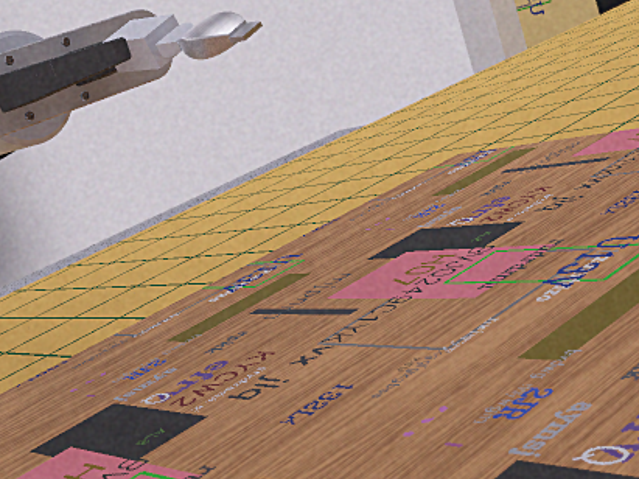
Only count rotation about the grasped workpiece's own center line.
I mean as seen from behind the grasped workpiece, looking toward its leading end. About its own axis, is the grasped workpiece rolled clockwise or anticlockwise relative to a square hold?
clockwise
